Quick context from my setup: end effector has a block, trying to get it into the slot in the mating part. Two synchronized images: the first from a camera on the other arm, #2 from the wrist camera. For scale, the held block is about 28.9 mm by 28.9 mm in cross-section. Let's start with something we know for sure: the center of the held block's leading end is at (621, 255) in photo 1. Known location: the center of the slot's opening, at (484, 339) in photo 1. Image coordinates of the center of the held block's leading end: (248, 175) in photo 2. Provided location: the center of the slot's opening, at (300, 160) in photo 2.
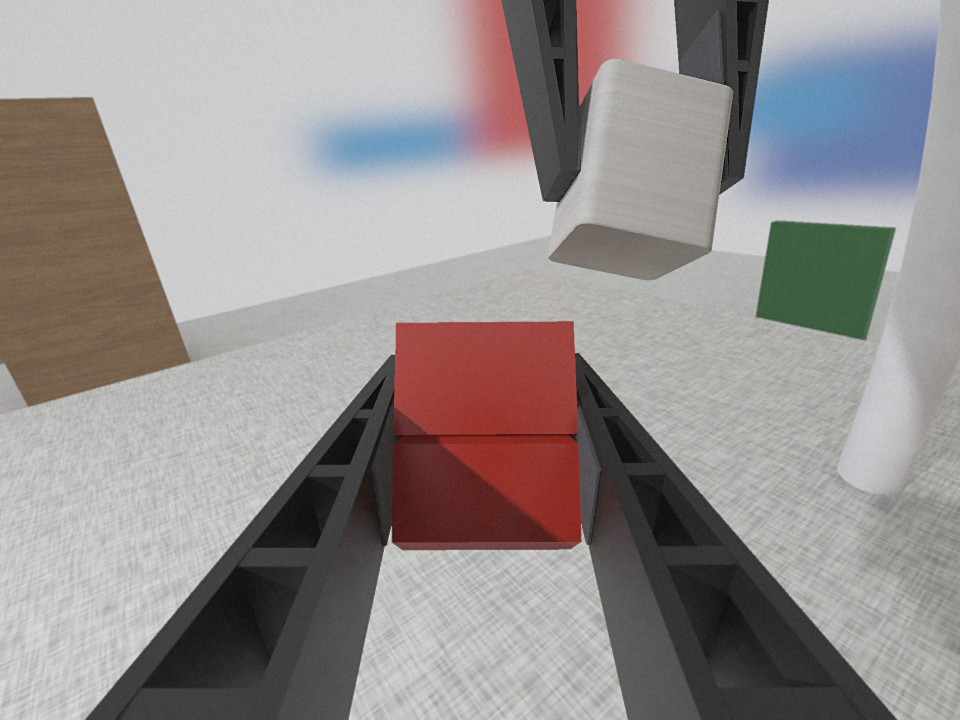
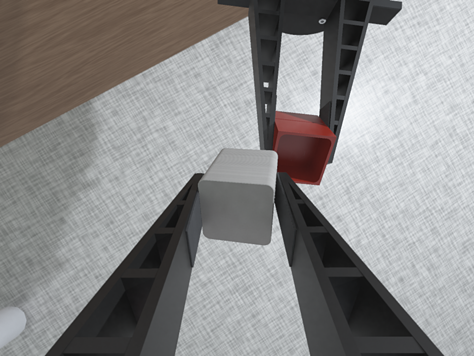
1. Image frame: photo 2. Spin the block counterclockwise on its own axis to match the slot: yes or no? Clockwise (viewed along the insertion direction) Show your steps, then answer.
Across its leading end, its midline runs from (221, 173) to (276, 177)
Matched to the slot, that would run from (221, 170) to (275, 180)
So it's rolled about 7° counterclockwise
Final answer: No
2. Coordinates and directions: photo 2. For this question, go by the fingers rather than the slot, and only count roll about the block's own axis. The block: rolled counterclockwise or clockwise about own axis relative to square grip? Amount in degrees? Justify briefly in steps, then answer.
Across its leading end, its midline runs from (221, 173) to (276, 177)
Square in the fingers, that would run from (221, 173) to (276, 177)
So it's rolled about 0°
Final answer: 0°
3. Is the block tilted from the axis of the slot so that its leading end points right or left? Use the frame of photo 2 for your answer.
Right
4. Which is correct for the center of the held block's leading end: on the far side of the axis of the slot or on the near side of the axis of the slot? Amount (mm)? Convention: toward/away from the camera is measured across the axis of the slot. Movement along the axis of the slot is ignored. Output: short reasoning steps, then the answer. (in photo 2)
Photo 2: leading end at (248, 175), slot at (300, 160)
Photo 1: leading end at (621, 255), slot at (484, 339)
Let g be the gap along the axis, d the offset away from photo 2's camera, and s the offset to the right in photo 2
s ≈ -29.7 mm
In photo 2 it looks -3.5 mm out along the axis: 0.51 g + 0.84 d + 0.17 s = -3.5
In photo 1 it looks 18.8 mm out along the axis: 0.98 g - 0.18 d + 0.07 s = 18.8
Solving: g = 19.5 mm, d = -10.0 mm
Final answer: Near side, 10.0 mm
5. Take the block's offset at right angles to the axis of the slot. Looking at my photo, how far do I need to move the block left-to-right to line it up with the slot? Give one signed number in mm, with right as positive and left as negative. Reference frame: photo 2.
+29.7 mm
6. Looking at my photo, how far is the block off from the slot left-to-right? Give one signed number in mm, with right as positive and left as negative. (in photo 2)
-29.7 mm
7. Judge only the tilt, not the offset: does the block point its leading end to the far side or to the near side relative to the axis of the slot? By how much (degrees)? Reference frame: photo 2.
Far side, 8°
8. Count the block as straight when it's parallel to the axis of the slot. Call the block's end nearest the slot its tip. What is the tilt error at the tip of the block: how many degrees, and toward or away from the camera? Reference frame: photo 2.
8° away from the camera
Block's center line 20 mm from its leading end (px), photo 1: (633, 172)
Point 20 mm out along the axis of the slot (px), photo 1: (484, 251)
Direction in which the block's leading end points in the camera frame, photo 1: [-0.17, 0.98, -0.08]
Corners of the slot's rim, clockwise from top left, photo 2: (280, 133), (333, 139), (317, 183), (270, 178)
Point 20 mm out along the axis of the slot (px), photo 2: (308, 178)
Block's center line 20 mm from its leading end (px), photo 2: (241, 195)
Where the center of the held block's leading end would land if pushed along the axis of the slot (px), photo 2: (247, 157)
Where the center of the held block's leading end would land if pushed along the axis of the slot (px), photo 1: (625, 339)
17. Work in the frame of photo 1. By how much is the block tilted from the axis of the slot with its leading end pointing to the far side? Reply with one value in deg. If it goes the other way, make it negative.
2
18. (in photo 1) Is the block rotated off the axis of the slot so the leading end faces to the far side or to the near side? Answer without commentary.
Far side
